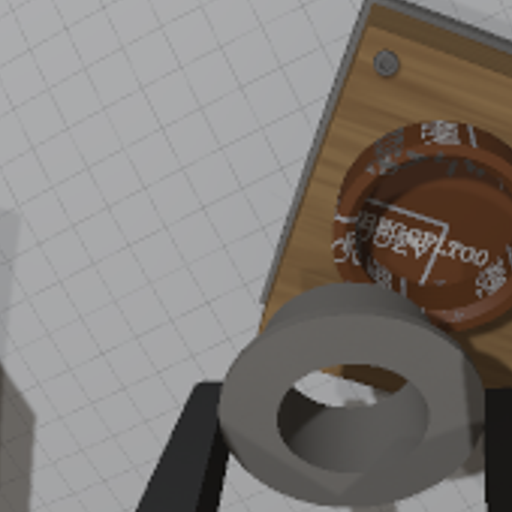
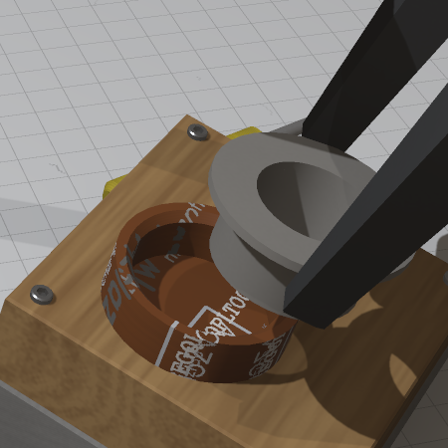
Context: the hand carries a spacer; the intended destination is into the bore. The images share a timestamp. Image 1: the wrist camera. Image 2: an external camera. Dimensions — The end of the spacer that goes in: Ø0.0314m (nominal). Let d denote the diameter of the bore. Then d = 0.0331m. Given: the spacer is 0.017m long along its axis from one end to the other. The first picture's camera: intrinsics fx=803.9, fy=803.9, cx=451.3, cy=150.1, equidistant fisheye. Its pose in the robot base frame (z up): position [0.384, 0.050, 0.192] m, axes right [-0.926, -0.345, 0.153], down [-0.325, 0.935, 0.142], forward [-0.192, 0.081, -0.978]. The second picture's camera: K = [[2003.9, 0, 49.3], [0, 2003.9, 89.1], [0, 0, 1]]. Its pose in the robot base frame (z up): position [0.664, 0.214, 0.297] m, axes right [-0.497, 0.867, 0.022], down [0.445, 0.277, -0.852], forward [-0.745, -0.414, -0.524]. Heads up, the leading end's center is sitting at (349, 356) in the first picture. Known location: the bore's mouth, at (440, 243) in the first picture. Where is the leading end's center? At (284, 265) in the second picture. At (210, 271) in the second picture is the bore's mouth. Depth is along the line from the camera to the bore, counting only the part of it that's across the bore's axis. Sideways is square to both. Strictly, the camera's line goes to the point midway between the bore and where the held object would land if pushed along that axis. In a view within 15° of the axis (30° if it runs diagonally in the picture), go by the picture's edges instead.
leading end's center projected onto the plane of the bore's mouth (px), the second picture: (251, 340)
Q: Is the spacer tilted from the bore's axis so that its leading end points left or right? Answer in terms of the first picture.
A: left
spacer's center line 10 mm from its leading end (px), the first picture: (351, 394)
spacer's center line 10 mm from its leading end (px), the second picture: (303, 227)
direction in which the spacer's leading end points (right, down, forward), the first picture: [-0.14, -0.41, 0.90]
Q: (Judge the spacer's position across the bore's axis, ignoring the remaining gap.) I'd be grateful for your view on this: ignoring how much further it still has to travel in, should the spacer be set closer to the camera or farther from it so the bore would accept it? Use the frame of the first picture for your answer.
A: closer
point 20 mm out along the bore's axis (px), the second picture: (239, 202)
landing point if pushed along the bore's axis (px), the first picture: (354, 290)
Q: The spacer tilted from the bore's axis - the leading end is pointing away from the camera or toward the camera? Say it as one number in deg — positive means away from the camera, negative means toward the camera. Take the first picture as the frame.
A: -2
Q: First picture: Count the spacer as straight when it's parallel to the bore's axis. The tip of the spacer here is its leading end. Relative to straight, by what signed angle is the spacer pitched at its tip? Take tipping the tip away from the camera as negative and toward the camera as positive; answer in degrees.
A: +2°
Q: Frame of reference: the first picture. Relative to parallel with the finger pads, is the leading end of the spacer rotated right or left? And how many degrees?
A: 8° left
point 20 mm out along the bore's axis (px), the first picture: (446, 300)
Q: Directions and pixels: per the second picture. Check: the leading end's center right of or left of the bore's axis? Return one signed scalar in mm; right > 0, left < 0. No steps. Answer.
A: 13.2
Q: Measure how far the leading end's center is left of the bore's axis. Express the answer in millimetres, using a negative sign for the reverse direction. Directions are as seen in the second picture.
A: -13.2
